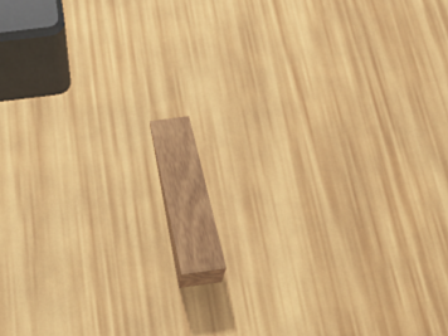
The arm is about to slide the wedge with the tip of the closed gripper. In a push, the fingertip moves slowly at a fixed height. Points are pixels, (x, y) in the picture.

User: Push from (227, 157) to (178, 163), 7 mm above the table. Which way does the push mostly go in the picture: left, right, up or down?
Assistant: left

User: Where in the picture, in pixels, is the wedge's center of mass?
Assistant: (189, 216)

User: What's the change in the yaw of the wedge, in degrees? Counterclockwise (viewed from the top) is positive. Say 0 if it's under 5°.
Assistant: 18
